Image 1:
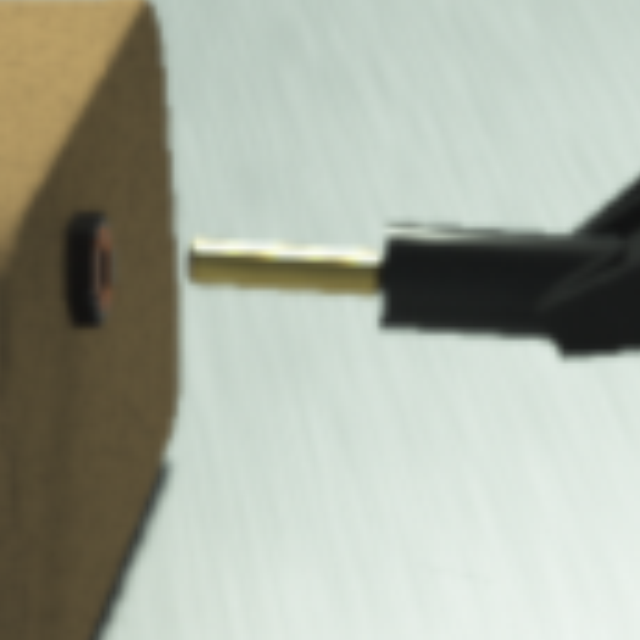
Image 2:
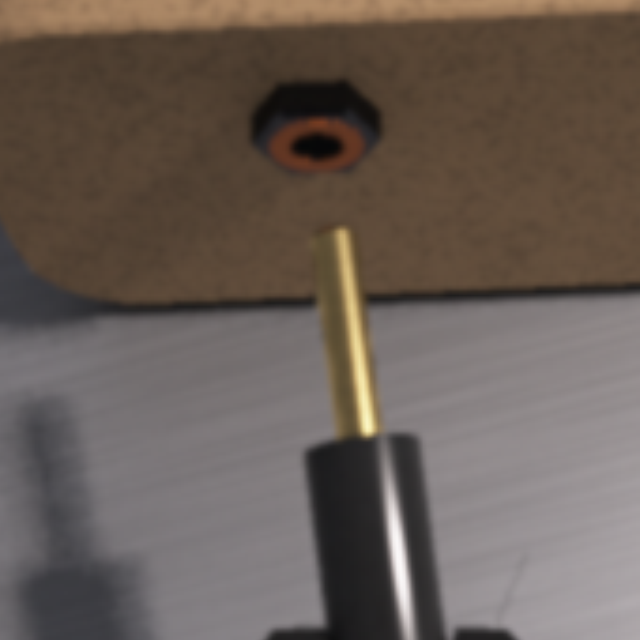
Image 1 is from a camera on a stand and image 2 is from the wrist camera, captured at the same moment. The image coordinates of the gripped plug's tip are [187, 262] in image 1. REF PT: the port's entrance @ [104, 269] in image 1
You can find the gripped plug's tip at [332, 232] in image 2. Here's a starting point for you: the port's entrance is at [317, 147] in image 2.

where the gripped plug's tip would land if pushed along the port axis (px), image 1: [106, 263]
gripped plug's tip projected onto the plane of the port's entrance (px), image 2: [329, 144]
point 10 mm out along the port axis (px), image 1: [211, 268]
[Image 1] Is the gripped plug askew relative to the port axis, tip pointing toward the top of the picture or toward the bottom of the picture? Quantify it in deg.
4 degrees up
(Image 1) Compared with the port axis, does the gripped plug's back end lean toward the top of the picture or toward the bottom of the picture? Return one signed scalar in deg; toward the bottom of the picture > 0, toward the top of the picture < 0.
4
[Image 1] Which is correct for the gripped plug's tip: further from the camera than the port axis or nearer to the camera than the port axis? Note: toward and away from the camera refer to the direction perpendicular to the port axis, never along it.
further
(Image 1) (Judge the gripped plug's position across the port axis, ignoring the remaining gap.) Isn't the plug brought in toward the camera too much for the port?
No
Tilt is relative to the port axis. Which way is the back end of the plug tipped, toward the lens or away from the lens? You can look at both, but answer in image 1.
Away from the lens
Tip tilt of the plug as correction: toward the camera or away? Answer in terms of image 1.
As correction, the tip should be tilted 7° away from the camera.
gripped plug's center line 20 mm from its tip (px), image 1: [404, 277]
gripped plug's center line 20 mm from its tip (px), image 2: [364, 472]
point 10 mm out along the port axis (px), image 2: [321, 261]
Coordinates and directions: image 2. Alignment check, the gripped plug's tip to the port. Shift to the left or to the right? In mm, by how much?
1 mm left
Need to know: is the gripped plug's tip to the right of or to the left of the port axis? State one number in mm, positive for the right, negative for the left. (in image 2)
1
